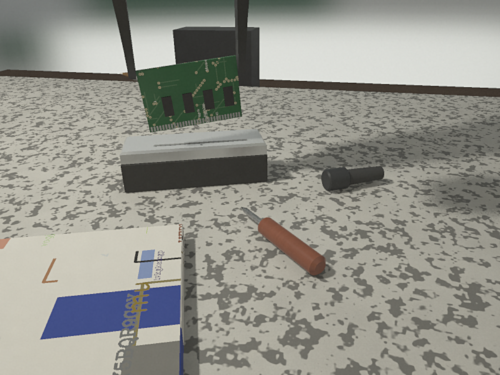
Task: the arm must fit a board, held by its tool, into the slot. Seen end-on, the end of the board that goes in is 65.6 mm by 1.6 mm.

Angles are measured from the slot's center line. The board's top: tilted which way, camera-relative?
Toward the camera.

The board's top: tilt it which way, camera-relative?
Away from the camera.

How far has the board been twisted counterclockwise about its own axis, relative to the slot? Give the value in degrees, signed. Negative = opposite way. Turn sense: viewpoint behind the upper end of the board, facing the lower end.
4

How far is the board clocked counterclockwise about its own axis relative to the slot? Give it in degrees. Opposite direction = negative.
4

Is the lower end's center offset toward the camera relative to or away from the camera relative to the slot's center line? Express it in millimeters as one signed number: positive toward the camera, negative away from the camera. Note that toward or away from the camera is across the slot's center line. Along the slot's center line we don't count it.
0.8

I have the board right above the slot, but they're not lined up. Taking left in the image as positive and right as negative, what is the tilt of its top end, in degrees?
5°

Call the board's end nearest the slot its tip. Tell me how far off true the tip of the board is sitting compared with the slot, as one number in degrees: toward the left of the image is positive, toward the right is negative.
-5°
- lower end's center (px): (196, 124)
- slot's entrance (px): (201, 142)
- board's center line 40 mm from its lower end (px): (187, 68)
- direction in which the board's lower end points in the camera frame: [0.08, 0.83, 0.55]
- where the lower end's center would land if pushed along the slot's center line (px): (198, 143)
